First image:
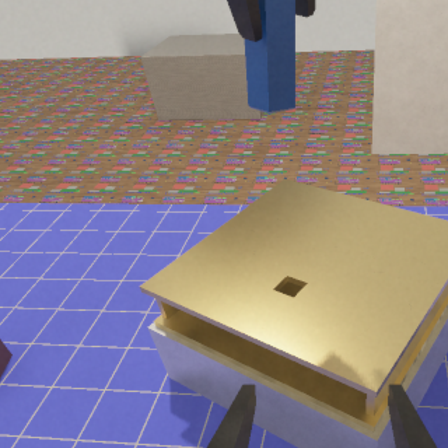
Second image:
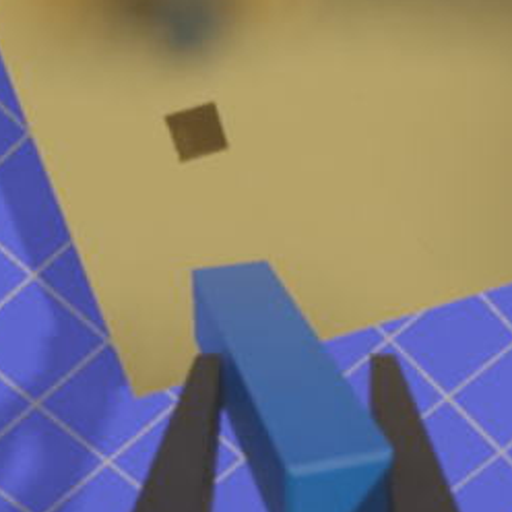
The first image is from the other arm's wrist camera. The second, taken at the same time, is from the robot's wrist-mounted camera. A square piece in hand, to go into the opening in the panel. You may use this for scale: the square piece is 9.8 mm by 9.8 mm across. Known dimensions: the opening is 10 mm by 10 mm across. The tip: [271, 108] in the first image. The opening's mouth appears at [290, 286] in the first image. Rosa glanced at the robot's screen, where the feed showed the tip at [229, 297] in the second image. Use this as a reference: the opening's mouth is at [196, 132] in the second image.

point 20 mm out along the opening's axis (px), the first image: [285, 244]
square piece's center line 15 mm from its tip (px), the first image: [270, 50]
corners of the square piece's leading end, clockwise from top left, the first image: [251, 108], [274, 104], [292, 109], [269, 113]
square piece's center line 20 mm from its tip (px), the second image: [269, 372]
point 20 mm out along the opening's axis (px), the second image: [202, 168]
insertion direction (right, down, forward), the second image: [-0.14, -0.36, 0.92]
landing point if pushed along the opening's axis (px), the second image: [201, 134]
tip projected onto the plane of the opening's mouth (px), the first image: [292, 285]
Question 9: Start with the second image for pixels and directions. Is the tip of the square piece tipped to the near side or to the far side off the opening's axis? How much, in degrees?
1° to the far side
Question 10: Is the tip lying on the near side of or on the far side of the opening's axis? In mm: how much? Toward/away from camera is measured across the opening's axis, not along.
0.5 mm to the far side
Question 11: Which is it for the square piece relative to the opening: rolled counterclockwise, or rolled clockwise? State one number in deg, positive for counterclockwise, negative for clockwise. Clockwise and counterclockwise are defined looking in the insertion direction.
-15
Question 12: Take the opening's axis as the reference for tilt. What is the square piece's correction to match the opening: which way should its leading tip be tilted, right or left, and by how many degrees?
Right, 8 degrees
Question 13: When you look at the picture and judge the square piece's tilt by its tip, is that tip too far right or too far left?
The tip is too far left.
